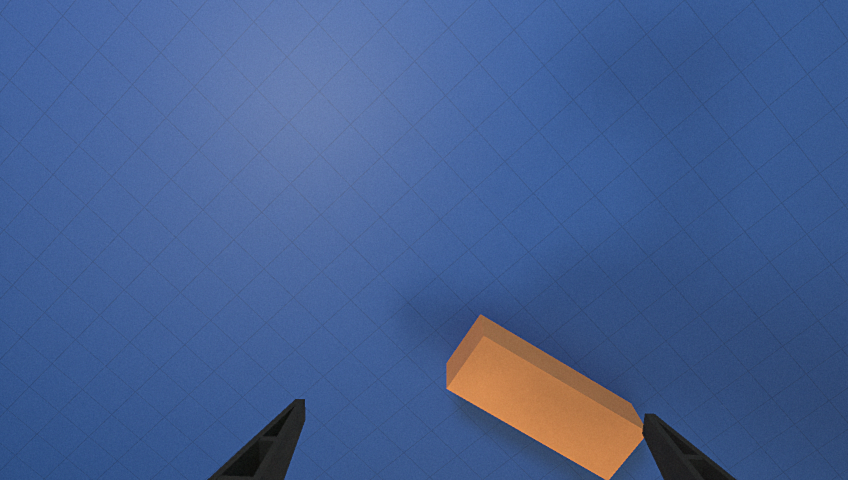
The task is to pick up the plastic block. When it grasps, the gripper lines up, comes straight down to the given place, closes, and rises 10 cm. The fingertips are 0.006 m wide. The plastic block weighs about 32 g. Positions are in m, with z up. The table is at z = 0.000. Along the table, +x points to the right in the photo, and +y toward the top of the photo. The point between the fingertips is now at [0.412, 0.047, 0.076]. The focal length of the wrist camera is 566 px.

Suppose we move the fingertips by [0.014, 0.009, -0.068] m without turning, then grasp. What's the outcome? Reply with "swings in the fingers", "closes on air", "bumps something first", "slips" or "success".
closes on air

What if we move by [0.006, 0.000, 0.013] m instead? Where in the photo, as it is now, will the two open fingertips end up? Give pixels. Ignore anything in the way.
[319, 438] and [689, 454]

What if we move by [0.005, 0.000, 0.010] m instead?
[313, 433] and [677, 449]

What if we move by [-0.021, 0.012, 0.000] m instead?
[219, 364] and [562, 378]

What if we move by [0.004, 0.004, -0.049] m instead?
[351, 322] and [608, 332]

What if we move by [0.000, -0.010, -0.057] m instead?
[344, 349] and [586, 358]
